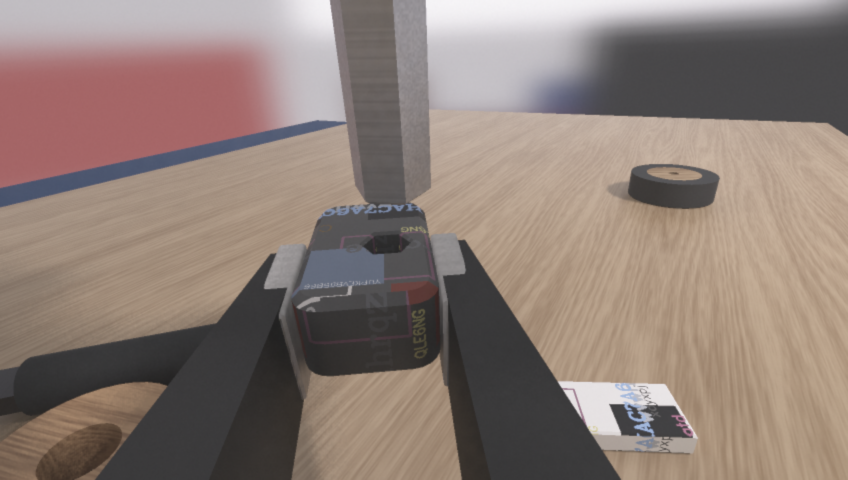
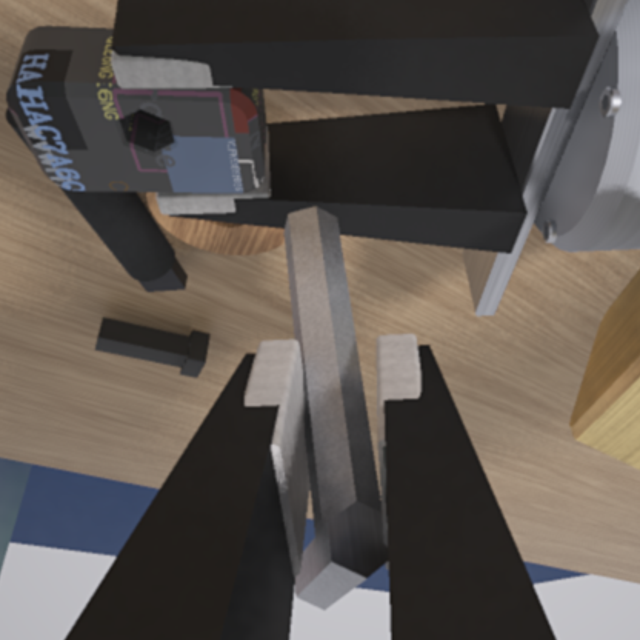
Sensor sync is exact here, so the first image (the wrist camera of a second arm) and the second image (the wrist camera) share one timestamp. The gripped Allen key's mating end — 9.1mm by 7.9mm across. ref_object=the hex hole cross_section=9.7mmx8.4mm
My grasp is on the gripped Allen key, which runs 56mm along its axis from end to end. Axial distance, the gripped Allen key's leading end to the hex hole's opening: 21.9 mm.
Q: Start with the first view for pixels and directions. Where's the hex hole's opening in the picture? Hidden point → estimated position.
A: [386, 241]
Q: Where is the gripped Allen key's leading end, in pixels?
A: [393, 190]
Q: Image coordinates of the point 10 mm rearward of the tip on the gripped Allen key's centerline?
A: [385, 104]
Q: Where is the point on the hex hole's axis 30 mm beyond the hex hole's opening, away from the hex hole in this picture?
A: [372, 85]
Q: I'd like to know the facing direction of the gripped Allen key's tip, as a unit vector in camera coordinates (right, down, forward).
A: [0.03, 0.83, 0.55]
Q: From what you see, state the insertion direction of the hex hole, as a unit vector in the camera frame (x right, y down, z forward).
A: [0.04, 0.88, 0.47]
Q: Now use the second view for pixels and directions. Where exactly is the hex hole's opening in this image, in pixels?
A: [147, 133]
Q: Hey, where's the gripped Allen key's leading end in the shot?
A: [310, 222]
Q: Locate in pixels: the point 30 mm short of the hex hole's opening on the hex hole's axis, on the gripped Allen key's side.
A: [123, 272]
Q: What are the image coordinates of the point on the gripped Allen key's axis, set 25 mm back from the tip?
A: [327, 358]
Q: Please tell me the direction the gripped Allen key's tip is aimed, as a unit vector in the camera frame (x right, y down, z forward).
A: [-0.16, -0.87, 0.47]
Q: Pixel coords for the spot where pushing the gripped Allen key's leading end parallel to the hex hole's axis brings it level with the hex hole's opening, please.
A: [309, 127]
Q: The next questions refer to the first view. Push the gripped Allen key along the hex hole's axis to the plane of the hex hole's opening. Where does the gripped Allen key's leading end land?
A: [404, 334]
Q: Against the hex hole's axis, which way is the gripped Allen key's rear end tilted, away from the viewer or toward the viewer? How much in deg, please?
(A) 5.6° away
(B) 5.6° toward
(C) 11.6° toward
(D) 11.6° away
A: B
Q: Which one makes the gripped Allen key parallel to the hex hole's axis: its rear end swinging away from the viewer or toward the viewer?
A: away
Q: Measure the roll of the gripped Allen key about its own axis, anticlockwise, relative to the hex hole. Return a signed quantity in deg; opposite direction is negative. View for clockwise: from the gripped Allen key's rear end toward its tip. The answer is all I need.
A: -12.5
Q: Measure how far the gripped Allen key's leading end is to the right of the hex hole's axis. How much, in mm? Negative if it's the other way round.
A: +2
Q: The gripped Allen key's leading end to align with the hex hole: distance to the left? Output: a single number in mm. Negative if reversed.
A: +2
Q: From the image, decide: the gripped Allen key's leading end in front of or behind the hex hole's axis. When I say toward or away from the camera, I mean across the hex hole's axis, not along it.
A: in front
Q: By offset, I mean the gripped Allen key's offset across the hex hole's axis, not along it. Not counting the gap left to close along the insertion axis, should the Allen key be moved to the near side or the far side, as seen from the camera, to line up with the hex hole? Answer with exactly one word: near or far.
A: far
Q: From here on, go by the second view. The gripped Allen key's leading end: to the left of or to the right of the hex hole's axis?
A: right
